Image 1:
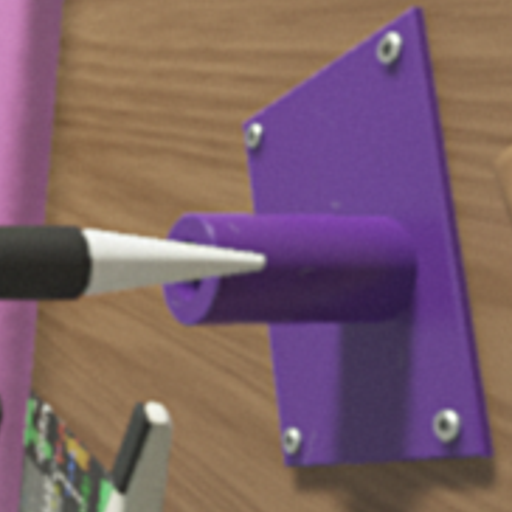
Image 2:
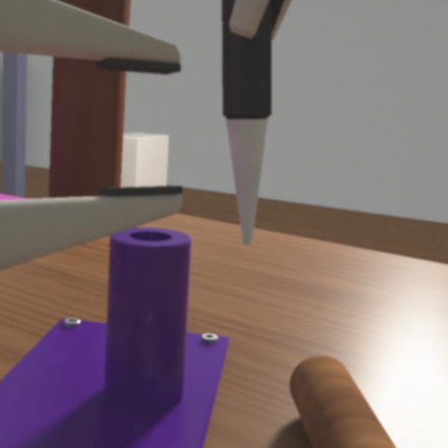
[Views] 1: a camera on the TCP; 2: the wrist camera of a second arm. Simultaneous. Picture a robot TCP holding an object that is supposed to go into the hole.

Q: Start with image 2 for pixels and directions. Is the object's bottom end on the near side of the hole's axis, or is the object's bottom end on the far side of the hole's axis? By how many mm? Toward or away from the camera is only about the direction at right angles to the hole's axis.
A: near side, 7 mm
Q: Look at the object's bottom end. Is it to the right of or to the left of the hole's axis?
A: right
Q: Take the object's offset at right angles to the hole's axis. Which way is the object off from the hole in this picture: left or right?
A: right
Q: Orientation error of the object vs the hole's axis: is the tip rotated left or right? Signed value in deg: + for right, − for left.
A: 4
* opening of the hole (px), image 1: [187, 270]
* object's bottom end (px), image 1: [260, 262]
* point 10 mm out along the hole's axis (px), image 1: [135, 270]
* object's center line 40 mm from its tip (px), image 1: [4, 263]
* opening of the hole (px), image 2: [150, 236]
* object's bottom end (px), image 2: [247, 244]
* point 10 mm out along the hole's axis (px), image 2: [152, 195]
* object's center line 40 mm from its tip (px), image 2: [246, 66]
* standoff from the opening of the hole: 1 mm
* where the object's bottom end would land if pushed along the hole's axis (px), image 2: [247, 249]
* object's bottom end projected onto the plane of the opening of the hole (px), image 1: [267, 262]
